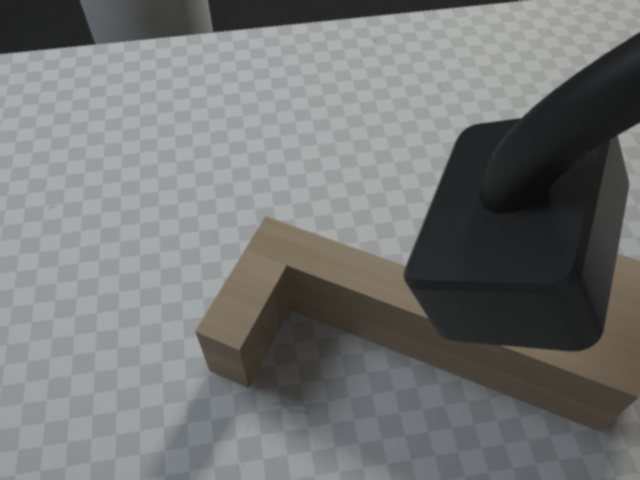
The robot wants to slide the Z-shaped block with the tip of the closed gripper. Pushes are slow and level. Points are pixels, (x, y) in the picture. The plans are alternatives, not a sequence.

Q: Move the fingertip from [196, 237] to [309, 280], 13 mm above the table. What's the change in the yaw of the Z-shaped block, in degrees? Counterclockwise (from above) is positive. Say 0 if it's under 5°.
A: 0

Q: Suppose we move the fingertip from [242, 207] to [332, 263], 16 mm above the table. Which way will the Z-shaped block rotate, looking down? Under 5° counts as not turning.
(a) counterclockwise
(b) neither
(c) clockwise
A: b

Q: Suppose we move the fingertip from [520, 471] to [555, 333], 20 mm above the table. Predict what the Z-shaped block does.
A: It slides, and turns counterclockwise by about 15° (seen from above).

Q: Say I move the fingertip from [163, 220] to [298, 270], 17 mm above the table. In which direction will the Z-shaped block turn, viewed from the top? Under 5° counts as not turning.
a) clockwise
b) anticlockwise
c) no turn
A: c
